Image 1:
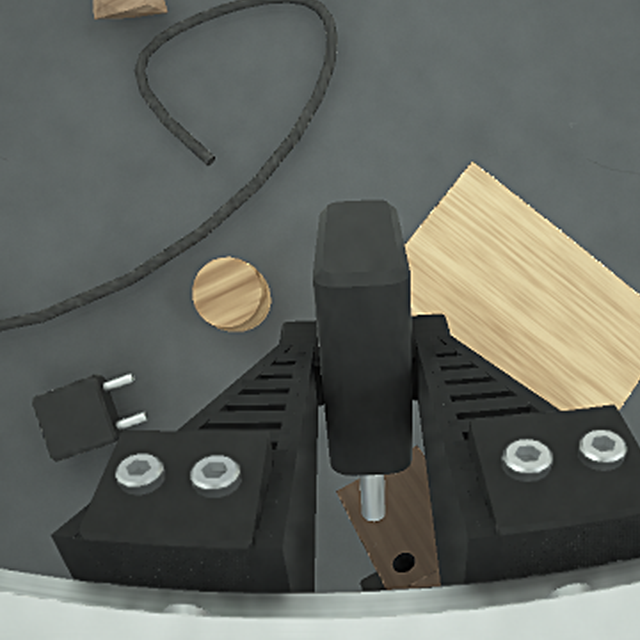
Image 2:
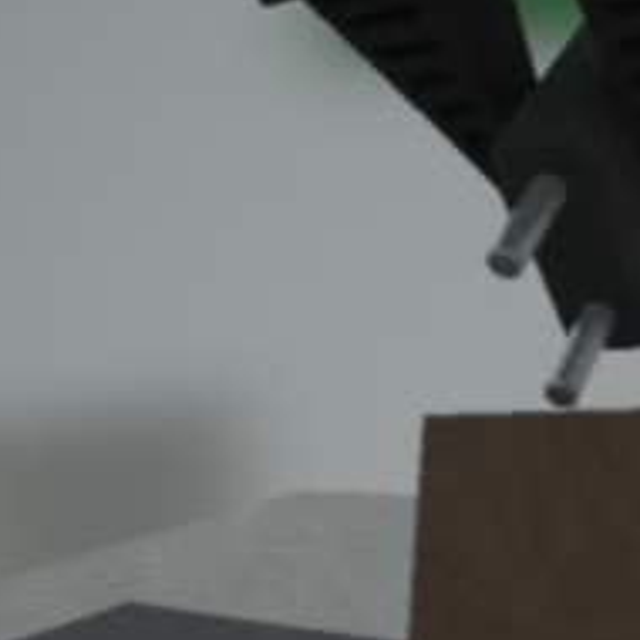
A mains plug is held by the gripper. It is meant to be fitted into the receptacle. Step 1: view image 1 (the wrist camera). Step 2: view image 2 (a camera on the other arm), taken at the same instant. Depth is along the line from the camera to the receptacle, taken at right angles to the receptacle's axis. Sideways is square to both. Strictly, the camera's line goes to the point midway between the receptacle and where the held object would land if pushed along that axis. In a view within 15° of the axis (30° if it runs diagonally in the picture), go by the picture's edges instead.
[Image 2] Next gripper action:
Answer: Swing the mains plug's rear end 20° left, pivoting on its tip. Roll it 19° counterclockwise, as seen from its rear end. Move the mains plug 3.5 mm left and 4.3 mm farther from the camera. Then guide it straight in.
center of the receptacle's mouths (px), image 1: [387, 533]
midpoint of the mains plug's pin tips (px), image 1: [372, 480]
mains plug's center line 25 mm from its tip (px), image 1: [366, 380]
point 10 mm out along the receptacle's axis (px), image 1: [372, 510]
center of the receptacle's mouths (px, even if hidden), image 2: [499, 519]
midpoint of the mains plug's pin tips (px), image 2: [532, 334]
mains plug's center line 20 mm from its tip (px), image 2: [586, 233]
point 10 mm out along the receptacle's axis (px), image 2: [500, 447]
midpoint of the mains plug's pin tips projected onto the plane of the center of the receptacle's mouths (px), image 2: [534, 491]
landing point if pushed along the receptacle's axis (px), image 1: [408, 538]
